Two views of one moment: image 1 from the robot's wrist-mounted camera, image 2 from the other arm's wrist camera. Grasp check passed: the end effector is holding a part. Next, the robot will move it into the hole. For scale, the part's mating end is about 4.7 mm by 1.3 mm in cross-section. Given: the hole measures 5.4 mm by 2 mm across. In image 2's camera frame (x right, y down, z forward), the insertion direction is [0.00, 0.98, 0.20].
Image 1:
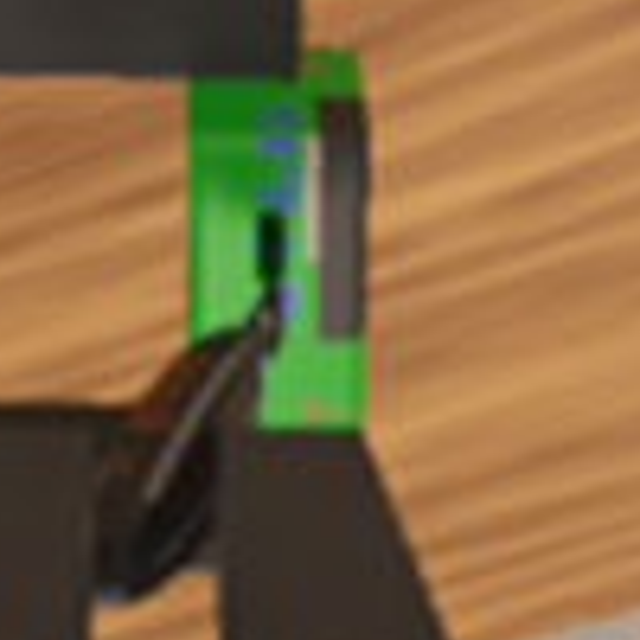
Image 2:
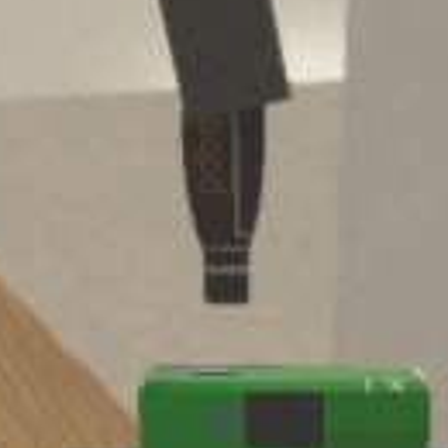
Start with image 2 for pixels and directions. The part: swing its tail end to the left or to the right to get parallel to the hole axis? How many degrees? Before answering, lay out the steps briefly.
Tip at (227, 302)
10 mm back along its center line: (225, 213)
If it were straight, that would be at (226, 206)
The difference has a component of 1.0 px to the left
At about 9.78 px/mm, that's 1.0 / 9.78 = 0.1 mm
Its tail end leans asin(0.1 / 10) = 1° that way, so its tip points to the right
=> Right, 1 degree

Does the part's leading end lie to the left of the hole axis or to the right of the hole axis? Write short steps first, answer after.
Tip at (227, 302), hole at (217, 373)
Gap along the axis ≈ 7.5 mm
Pushed straight in, it lands at (227, 373)
Its miss has a component of 10.5 px to the right
Scale that way ≈ 9.49 px/mm
Offset = 10.5 / 9.49 = 1.1 mm
=> Right

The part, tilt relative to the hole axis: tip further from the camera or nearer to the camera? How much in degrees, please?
Further, 19 degrees
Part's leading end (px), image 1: (274, 316)
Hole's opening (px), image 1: (270, 248)
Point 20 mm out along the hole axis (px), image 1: (282, 396)
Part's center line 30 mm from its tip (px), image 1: (118, 557)
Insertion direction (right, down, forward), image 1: [-0.02, -0.47, 0.88]
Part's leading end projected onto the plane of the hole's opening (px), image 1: (270, 263)
